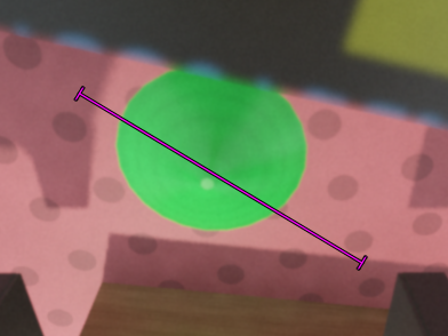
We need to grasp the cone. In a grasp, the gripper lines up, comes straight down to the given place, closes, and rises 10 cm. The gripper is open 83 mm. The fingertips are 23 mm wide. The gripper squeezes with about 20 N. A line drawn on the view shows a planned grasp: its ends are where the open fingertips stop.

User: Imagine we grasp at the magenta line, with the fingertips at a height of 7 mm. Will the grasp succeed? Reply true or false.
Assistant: false
